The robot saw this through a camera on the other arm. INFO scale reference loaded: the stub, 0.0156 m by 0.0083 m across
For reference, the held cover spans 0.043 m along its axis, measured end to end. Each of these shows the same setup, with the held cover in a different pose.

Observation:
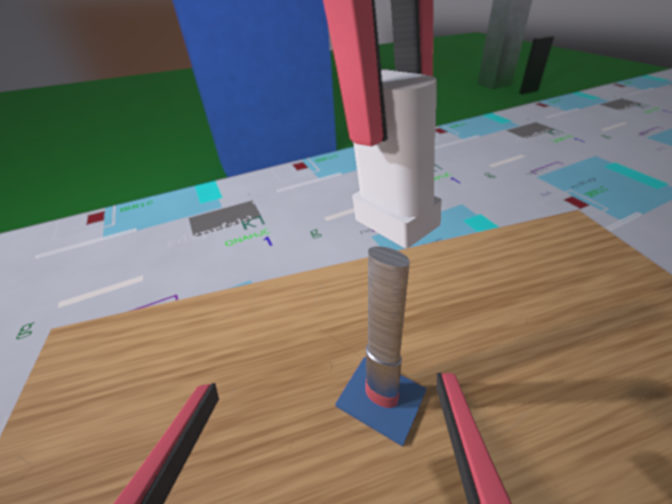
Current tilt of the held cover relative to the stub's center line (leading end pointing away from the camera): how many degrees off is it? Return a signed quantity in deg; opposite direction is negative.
-1
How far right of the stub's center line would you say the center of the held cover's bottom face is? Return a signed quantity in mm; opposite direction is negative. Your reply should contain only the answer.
2
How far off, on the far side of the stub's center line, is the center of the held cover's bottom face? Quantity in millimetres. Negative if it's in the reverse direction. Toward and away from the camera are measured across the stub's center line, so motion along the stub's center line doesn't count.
-1
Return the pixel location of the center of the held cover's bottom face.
[396, 222]
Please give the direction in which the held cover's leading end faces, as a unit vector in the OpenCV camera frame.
[0.11, 0.79, 0.60]

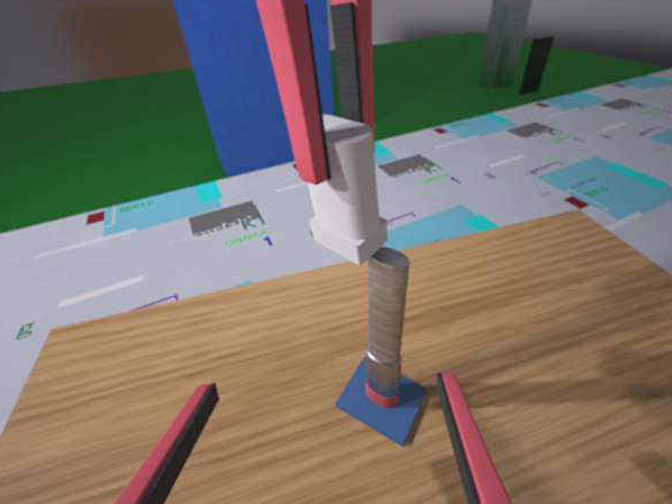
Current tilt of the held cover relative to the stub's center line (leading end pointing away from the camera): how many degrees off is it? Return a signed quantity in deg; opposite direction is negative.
3
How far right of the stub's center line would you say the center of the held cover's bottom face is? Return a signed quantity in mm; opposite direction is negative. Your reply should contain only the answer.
-13
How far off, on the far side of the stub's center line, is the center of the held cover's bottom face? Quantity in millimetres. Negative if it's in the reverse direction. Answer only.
7
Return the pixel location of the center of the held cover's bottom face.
[350, 239]
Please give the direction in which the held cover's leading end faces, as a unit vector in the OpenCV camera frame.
[0.11, 0.75, 0.65]

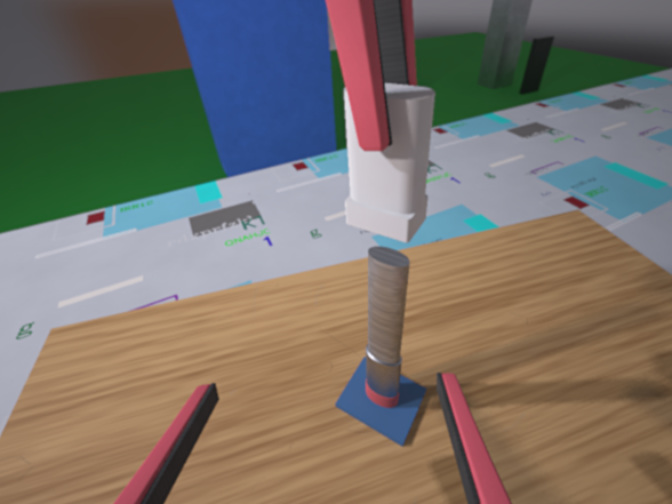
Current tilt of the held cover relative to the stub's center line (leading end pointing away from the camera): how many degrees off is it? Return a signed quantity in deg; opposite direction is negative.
-1
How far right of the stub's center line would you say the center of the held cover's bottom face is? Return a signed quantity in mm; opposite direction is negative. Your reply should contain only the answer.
-1
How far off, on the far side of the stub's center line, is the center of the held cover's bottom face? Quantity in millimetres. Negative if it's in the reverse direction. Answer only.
6
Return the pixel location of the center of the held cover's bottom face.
[386, 221]
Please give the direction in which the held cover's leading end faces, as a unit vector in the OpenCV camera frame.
[0.04, 0.80, 0.60]

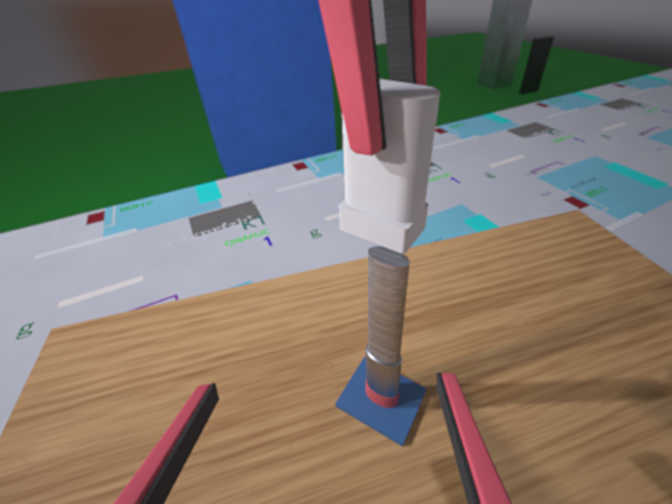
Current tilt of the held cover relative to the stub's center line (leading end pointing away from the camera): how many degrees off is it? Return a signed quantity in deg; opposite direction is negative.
-1
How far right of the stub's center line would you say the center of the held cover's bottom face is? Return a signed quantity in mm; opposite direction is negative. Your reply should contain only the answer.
-2
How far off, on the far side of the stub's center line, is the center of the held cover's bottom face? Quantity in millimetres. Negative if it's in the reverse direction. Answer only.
-2
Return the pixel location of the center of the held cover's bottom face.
[382, 228]
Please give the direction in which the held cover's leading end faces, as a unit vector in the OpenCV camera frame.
[0.01, 0.80, 0.60]

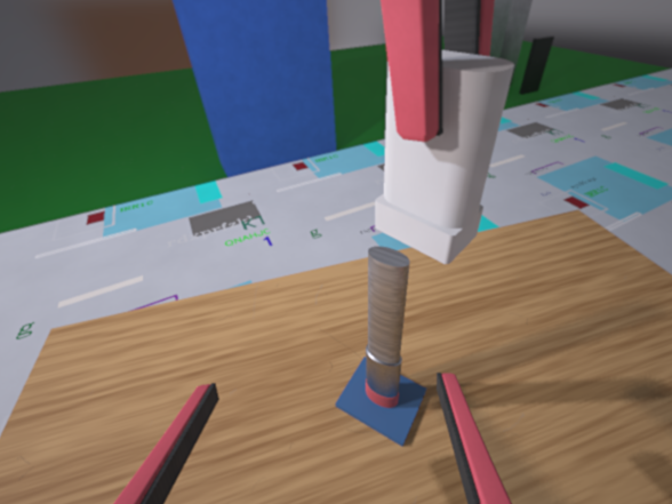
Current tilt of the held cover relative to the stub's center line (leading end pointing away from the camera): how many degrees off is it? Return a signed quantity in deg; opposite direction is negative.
0
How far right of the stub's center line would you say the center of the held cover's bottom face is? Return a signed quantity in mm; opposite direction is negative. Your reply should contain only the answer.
10
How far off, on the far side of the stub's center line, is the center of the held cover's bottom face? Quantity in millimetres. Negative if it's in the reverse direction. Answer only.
-13
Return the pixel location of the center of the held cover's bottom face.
[424, 231]
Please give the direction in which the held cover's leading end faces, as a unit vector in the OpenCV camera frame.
[0.02, 0.78, 0.62]

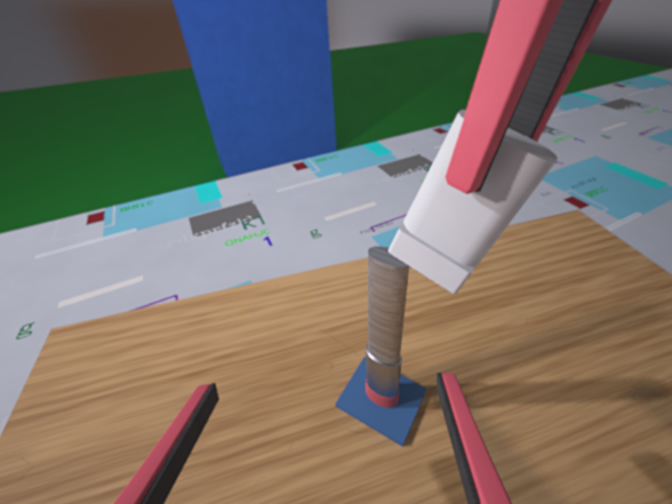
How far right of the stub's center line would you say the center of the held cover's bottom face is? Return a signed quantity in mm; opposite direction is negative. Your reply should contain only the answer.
13
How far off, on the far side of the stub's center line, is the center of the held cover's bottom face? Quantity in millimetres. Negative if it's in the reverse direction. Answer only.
-8
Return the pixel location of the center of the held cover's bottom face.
[428, 260]
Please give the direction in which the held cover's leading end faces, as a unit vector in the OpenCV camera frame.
[-0.31, 0.74, 0.60]

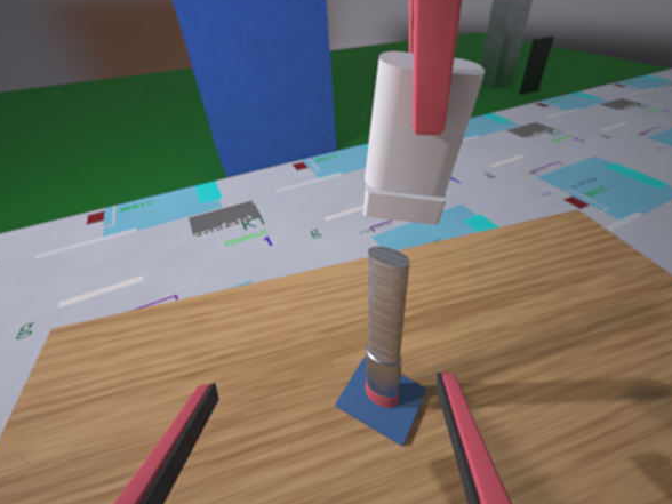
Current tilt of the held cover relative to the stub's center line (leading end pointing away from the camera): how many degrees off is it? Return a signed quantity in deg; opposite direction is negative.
3
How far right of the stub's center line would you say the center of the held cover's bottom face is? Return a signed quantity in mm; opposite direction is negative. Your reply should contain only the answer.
3
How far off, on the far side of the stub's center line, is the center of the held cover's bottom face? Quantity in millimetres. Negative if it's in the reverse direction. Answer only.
4
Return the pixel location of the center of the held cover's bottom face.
[400, 205]
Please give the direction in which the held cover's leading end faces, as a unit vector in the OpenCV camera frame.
[-0.09, 0.74, 0.67]

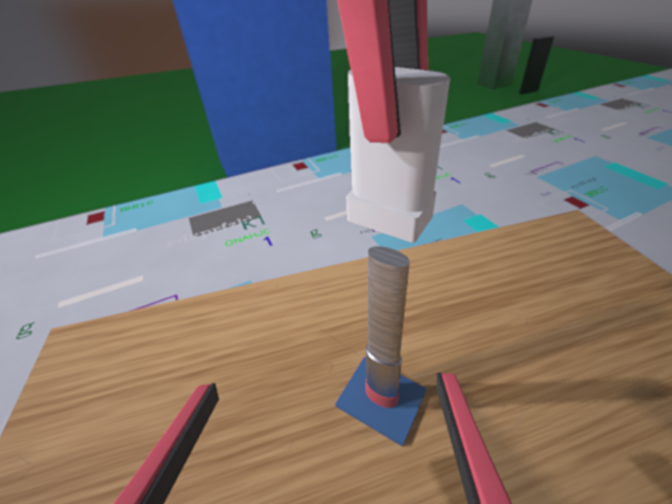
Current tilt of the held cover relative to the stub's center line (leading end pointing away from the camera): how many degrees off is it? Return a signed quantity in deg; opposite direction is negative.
0
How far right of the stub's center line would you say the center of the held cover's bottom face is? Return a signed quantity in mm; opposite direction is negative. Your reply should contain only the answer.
0
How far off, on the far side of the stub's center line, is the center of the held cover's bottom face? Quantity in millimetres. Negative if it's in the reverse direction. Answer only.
0
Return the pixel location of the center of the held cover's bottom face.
[390, 218]
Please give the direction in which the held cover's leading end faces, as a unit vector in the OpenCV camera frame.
[0.02, 0.78, 0.62]
